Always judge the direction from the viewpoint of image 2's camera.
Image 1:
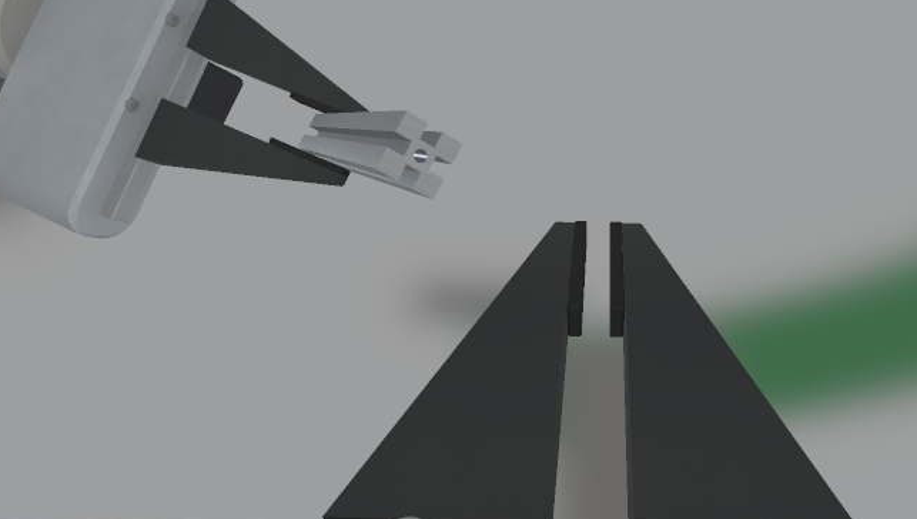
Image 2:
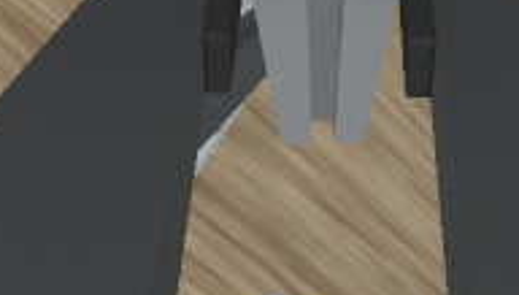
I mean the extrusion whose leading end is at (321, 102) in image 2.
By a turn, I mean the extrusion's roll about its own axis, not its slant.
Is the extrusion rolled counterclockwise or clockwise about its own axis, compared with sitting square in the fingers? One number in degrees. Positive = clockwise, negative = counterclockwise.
-4
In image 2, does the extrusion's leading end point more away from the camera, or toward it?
away
